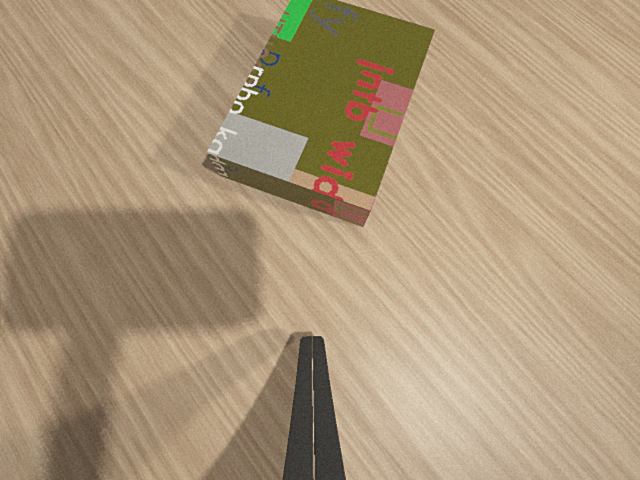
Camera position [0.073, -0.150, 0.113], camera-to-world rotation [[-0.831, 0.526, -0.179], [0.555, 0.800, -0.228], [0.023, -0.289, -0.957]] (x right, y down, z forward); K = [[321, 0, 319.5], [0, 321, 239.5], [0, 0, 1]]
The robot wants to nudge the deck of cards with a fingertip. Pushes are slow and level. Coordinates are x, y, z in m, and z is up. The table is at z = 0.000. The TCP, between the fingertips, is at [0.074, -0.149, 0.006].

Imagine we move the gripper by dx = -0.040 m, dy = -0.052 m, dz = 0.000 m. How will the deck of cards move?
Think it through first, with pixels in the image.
The push goes from [312, 339] to [324, 157].
In the image, it goes mostly up.
The center of mass is at [328, 102].
The push's line passes through the center of mass.
Pushing up, through the center of mass, slides it with almost no turn.
Answer: It slides along with almost no turn.

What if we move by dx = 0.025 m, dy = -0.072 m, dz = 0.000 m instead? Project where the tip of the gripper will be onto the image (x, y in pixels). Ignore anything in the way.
[141, 203]
